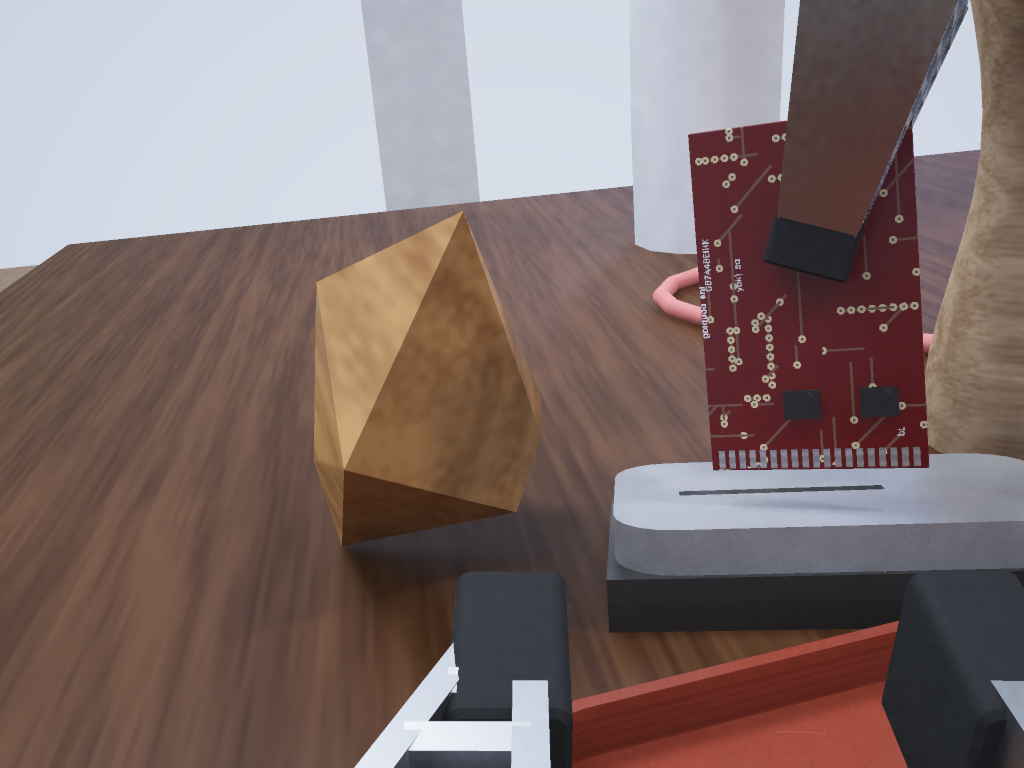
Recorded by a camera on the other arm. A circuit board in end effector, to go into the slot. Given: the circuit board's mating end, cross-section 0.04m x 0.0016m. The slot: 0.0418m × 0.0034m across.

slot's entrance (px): [779, 490]
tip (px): [817, 468]
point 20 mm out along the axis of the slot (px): [777, 396]
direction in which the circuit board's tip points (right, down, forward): [0.10, 0.99, 0.12]
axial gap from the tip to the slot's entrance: 8.4 mm
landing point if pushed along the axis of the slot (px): [818, 510]
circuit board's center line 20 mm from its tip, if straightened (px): [815, 365]
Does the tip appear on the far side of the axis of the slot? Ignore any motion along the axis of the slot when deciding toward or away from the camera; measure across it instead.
no
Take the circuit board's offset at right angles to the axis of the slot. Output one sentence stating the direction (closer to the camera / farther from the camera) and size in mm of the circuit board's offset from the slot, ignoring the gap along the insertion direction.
The circuit board is 15.2 mm closer to the camera.
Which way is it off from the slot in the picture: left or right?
Right
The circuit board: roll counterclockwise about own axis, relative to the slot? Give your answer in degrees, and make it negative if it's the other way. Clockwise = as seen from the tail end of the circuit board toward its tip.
-16
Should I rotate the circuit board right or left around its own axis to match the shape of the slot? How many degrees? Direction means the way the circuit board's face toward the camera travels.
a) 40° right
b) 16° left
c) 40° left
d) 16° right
d
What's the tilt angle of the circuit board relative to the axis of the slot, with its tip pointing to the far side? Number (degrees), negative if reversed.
-1
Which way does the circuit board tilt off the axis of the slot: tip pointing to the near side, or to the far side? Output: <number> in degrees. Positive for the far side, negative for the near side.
-1
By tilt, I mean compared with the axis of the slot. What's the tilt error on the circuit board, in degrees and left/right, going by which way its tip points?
2° right
